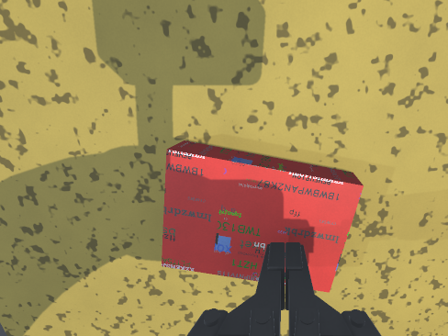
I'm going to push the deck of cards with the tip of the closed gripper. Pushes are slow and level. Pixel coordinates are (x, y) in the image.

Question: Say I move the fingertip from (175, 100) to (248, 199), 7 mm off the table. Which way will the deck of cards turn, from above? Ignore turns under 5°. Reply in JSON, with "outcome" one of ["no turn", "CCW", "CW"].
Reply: {"outcome": "CCW"}
